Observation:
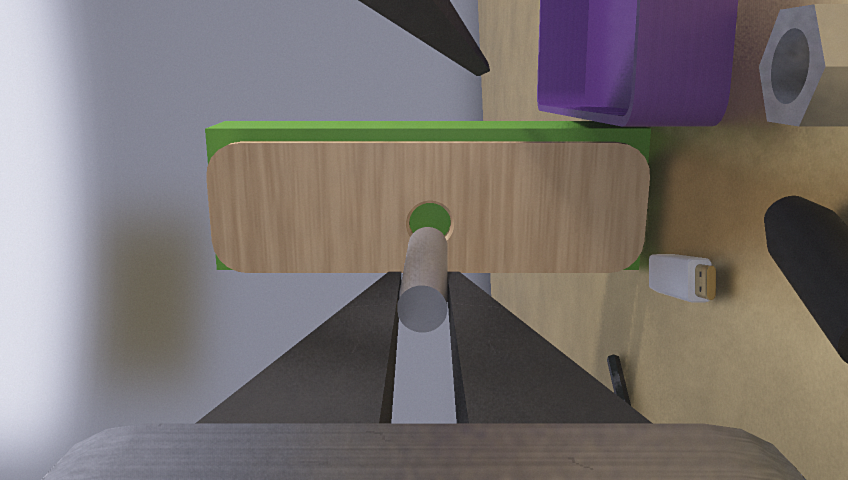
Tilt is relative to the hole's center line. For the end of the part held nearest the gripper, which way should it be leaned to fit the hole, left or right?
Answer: right
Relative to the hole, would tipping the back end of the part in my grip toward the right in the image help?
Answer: Yes
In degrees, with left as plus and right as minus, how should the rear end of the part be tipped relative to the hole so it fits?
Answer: -2°
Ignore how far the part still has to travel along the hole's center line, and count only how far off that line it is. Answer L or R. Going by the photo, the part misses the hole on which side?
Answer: L
